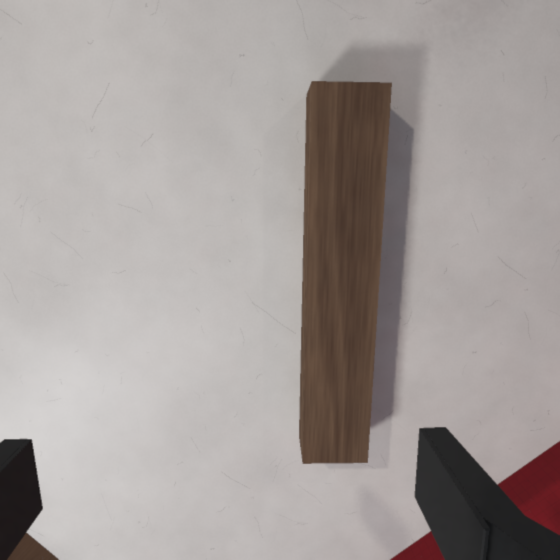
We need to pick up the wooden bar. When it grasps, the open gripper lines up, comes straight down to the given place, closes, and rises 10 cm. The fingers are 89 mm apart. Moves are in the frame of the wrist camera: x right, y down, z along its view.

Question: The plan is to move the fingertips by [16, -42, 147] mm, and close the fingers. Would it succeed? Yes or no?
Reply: No

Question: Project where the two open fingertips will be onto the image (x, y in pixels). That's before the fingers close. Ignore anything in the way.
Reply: [212, 285] and [360, 282]

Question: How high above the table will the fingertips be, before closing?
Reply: 11 mm
